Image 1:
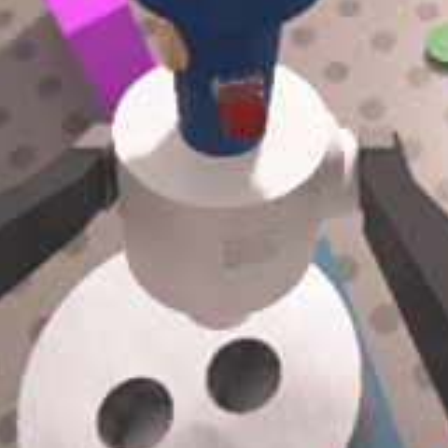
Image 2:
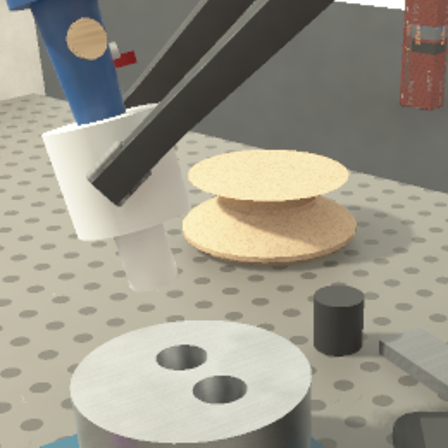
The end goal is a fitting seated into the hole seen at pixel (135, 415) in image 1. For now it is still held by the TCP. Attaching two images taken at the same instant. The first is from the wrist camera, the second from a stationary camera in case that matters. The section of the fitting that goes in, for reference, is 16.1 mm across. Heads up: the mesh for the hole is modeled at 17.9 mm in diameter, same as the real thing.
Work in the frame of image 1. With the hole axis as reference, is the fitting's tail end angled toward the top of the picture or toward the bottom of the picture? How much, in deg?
11 deg up
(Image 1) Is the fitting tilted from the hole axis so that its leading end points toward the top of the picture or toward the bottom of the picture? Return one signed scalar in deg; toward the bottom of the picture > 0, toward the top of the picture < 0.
11
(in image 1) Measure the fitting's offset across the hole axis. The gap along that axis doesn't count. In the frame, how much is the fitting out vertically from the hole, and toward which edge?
15.2 mm, toward the top edge
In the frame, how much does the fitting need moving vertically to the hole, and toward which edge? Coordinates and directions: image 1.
15.2 mm, toward the bottom edge
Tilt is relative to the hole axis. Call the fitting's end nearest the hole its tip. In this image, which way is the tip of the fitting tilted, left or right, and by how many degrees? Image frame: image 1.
Left, 12 degrees
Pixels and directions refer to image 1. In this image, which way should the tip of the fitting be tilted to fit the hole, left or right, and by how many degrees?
Right, 12 degrees
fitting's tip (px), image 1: (220, 298)
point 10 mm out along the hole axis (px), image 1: (122, 401)
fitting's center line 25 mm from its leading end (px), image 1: (221, 224)
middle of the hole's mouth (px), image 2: (220, 389)
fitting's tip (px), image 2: (155, 283)
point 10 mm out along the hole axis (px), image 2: (218, 362)
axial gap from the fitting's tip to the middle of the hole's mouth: 28.7 mm
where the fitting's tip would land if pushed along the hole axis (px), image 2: (162, 359)
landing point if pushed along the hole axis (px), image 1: (246, 347)
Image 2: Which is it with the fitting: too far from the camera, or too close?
Too far from the camera, 22.4 mm.
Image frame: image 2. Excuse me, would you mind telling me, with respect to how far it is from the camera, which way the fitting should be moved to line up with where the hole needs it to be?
Nearer the camera
